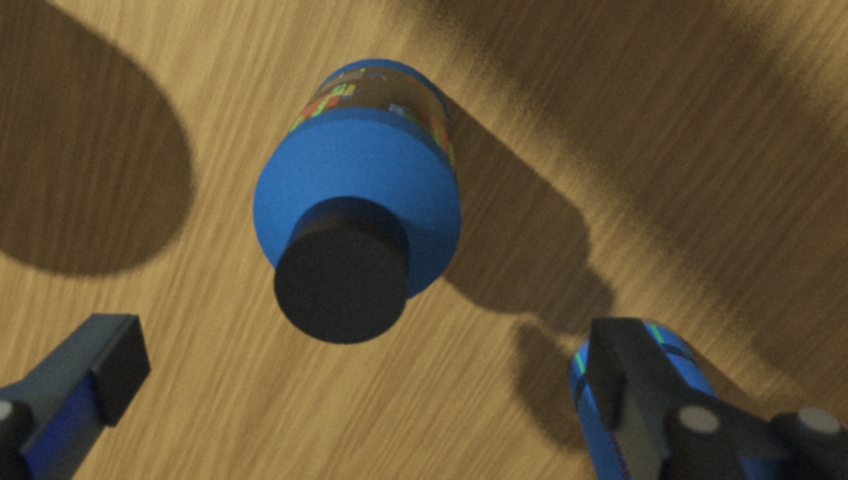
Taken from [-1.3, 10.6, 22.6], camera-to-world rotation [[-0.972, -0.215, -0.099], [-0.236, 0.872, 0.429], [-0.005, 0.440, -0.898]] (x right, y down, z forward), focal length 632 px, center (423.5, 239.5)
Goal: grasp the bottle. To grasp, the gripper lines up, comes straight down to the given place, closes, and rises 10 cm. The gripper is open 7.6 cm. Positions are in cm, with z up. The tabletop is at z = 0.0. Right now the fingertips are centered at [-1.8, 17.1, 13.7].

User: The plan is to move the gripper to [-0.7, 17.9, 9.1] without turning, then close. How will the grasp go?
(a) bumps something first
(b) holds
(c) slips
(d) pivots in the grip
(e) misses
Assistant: b
